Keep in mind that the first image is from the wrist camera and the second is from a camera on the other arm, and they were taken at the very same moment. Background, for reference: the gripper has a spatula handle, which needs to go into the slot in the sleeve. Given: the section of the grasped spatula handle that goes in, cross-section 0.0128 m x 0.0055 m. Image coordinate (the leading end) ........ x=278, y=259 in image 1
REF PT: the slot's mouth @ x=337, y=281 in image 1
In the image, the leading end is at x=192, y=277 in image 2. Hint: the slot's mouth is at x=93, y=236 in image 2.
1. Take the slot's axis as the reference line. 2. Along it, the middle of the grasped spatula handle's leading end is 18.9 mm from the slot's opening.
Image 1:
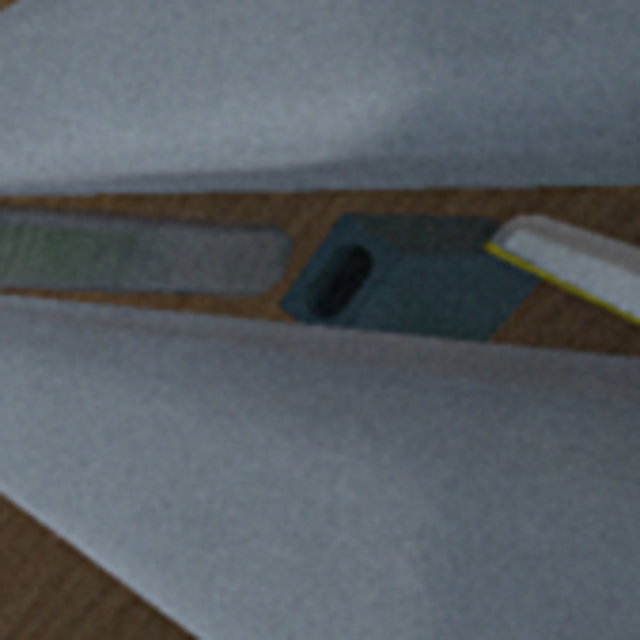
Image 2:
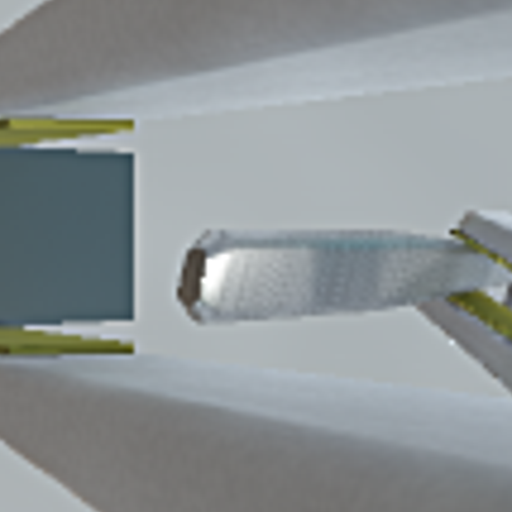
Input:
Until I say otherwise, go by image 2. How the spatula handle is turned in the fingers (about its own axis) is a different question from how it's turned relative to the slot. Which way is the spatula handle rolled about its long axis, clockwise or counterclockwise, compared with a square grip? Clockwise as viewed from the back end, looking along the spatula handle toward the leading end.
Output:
clockwise

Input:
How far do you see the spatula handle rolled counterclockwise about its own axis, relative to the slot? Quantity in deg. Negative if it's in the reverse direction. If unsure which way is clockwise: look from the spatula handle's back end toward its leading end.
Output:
13.5

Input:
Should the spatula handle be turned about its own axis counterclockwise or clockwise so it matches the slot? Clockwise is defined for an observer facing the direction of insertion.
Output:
clockwise

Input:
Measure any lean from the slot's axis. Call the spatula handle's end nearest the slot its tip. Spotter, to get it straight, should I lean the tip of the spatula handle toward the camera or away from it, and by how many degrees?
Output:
Away from the camera, 2.8°

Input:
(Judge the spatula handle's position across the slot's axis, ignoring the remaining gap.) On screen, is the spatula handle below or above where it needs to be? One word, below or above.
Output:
below
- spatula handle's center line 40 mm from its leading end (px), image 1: x=71, y=249
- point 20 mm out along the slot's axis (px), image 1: x=249, y=282
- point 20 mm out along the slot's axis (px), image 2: x=190, y=236
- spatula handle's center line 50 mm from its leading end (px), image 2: x=369, y=271
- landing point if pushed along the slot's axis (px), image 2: x=100, y=279
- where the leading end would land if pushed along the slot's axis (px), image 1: x=362, y=259

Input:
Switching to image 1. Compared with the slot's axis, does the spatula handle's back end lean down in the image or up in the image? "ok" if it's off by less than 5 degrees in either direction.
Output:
ok

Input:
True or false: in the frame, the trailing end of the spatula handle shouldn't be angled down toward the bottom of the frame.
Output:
False

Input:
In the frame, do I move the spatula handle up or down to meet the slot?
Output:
down

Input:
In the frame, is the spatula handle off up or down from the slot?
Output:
up
